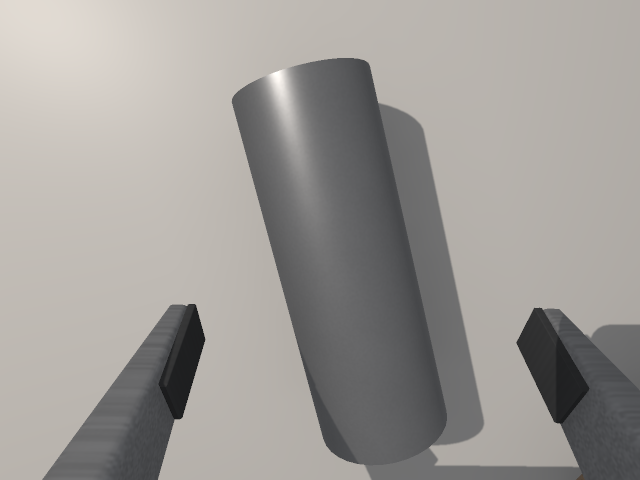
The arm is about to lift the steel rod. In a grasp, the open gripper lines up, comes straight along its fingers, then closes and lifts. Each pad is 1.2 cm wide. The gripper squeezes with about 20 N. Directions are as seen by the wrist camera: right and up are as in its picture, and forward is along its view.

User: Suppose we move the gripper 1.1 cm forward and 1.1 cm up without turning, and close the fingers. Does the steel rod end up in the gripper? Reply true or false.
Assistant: false
